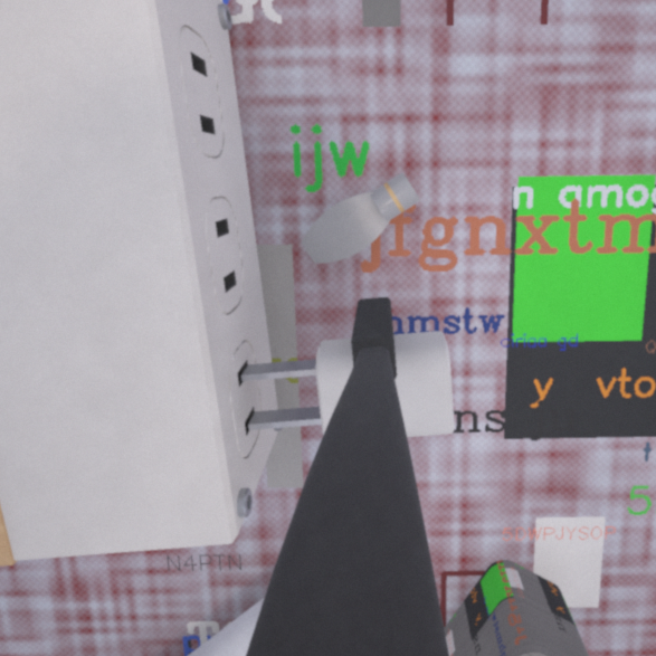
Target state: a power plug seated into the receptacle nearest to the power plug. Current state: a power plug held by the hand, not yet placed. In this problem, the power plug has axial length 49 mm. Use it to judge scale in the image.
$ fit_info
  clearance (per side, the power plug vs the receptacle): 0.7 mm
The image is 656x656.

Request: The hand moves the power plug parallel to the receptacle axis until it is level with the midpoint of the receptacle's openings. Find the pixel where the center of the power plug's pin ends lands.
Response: (246, 397)
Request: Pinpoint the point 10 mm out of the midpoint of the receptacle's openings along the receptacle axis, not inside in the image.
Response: (287, 393)
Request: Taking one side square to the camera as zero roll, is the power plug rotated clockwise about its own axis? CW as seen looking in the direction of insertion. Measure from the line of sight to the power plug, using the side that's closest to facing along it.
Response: no
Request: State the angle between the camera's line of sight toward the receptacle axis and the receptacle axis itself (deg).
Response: 73°
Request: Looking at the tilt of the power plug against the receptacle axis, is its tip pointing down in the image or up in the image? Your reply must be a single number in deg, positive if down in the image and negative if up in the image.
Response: 0
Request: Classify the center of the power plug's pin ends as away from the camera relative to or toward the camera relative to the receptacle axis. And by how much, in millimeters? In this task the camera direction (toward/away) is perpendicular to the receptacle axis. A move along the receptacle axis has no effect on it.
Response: 0 mm
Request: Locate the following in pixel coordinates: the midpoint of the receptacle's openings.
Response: (246, 397)
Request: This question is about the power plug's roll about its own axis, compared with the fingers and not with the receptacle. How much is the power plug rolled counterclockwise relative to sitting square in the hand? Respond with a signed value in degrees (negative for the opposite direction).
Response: 0
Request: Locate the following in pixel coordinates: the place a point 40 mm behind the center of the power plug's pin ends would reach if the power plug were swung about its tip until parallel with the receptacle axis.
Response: (409, 383)
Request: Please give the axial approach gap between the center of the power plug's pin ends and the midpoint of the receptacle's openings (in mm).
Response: 0 mm
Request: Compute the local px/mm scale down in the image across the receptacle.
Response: 4.2
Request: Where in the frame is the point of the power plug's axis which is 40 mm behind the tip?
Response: (409, 383)
